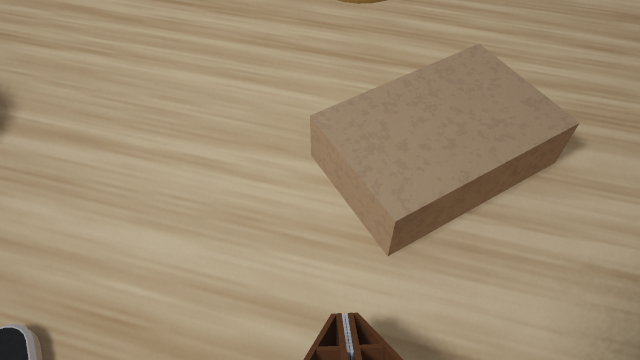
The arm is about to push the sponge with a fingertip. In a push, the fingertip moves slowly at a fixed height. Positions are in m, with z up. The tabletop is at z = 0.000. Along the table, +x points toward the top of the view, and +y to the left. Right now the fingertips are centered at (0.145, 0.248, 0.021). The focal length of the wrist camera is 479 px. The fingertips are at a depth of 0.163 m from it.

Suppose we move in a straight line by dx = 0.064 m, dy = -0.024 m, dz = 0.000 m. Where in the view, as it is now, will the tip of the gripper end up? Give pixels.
(396, 179)

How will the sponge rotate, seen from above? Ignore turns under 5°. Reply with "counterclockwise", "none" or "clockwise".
none

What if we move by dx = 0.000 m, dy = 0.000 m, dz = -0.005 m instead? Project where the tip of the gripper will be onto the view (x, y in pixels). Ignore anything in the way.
(344, 335)

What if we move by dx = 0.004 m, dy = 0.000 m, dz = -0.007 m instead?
(343, 326)
